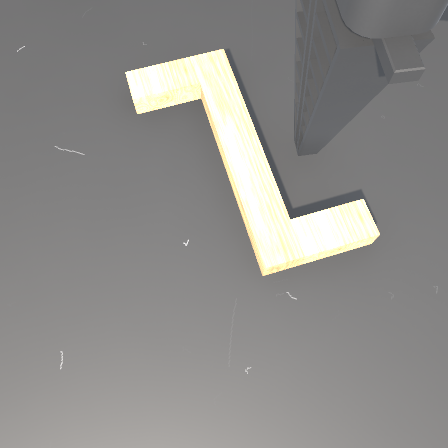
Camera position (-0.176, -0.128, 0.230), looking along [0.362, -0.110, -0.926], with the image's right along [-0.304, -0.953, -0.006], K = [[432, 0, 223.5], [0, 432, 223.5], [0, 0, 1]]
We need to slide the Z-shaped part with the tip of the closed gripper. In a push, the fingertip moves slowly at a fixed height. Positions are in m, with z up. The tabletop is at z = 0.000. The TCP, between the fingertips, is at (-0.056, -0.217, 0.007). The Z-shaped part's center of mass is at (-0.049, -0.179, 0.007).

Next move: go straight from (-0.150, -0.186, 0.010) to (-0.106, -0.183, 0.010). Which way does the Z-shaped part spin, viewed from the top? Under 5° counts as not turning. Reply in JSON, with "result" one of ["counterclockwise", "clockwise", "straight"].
{"result": "straight"}
